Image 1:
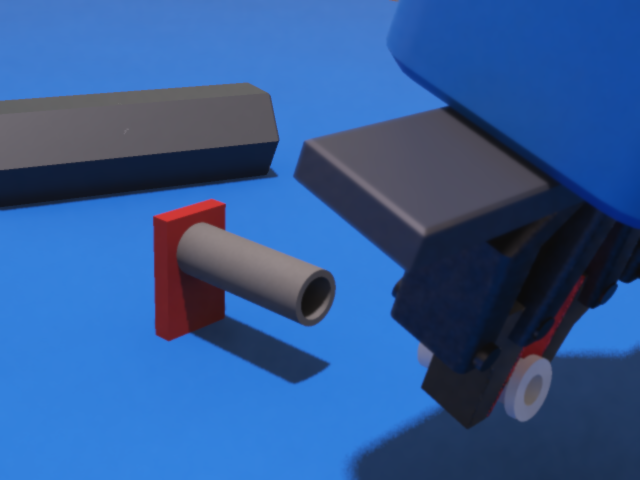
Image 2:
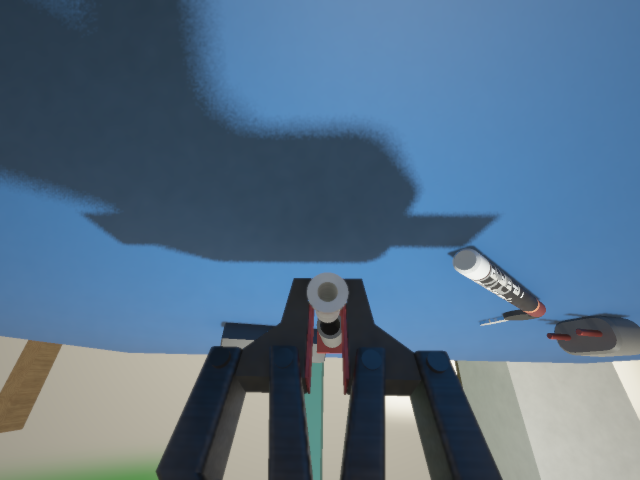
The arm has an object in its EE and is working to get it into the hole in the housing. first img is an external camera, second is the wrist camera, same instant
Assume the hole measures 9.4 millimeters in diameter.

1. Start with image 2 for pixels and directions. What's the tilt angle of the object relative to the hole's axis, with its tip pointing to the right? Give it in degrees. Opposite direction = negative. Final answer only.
-2
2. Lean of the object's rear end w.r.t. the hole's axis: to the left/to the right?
right
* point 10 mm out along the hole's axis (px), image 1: [353, 313]
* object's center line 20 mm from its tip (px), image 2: [327, 294]
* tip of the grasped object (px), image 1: [431, 345]
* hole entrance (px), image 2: [330, 324]
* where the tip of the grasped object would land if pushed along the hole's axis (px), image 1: [316, 297]
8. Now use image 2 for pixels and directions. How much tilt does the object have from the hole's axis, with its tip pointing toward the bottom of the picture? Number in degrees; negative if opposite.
0
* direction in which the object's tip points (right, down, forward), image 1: [-0.72, -0.28, 0.64]
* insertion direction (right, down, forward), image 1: [-0.75, -0.27, 0.61]
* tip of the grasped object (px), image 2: [327, 310]
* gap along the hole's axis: 0.030 m
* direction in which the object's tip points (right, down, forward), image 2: [0.02, 0.48, 0.88]
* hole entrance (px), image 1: [316, 298]
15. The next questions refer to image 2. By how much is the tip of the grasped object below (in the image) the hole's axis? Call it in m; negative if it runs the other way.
0.000
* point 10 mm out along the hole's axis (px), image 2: [329, 320]
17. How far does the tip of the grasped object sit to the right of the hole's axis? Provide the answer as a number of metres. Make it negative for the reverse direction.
0.000
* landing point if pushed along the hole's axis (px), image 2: [330, 325]
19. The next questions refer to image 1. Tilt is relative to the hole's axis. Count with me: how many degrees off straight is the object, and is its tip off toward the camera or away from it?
2 degrees, away from the camera.
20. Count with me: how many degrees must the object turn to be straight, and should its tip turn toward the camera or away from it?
2 degrees, toward the camera.
